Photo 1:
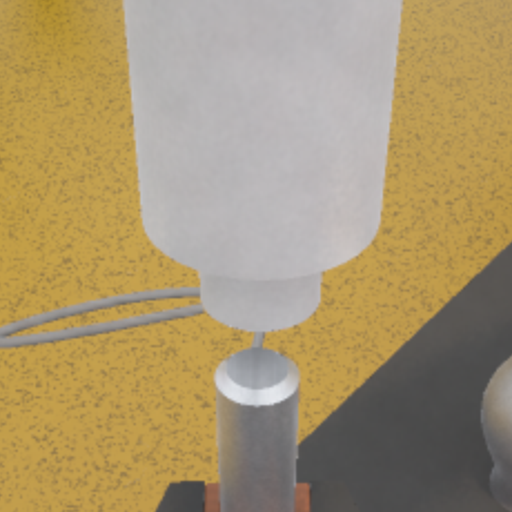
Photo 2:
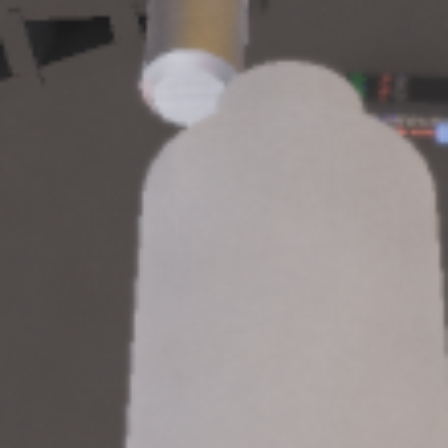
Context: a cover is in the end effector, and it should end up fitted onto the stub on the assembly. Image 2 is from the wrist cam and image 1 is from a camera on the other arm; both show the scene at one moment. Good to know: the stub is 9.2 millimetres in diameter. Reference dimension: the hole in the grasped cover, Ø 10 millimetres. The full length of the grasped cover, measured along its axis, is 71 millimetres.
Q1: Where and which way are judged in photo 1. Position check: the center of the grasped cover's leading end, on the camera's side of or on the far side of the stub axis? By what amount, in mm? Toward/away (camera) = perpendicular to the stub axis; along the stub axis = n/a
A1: Far side, 8.9 mm
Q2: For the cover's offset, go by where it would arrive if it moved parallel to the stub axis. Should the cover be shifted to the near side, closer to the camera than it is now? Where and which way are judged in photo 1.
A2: Yes
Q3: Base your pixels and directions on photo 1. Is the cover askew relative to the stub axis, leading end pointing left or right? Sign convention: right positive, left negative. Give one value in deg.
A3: 0
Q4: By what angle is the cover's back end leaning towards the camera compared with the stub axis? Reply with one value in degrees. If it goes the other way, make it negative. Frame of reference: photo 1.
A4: -1
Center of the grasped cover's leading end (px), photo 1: [260, 296]
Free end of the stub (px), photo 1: [257, 367]
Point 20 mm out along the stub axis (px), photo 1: [257, 207]
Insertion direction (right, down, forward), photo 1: [0.00, 0.75, 0.66]
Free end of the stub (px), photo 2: [191, 98]
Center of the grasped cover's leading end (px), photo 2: [288, 116]
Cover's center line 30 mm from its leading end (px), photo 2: [289, 384]
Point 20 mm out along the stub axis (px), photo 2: [178, 264]
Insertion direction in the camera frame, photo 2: [0.01, -0.81, 0.59]
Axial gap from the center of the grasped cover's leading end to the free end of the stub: 2.8 mm
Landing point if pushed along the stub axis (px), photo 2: [289, 94]
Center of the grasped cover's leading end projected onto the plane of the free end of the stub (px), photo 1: [260, 316]
